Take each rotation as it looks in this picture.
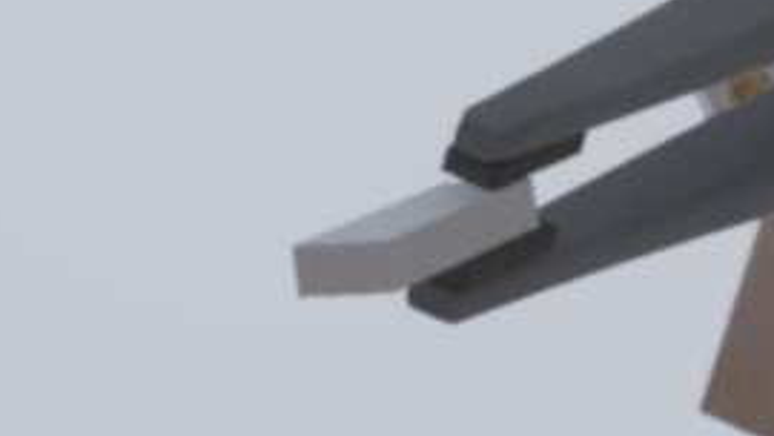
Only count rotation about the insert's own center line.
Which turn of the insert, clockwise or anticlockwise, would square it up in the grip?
Clockwise
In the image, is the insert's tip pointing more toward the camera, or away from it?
Toward
